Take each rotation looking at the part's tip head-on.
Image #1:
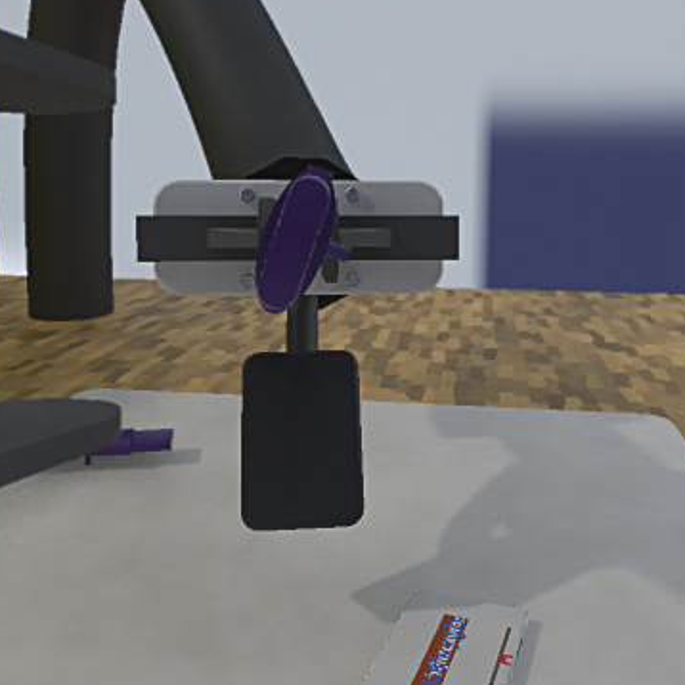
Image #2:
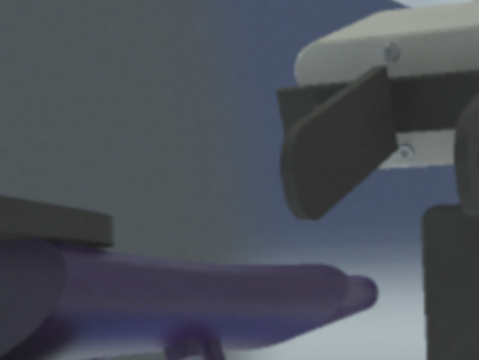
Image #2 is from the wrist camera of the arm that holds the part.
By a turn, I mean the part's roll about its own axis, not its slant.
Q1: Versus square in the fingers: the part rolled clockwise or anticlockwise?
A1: Clockwise
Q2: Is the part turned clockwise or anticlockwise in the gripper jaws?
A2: Clockwise
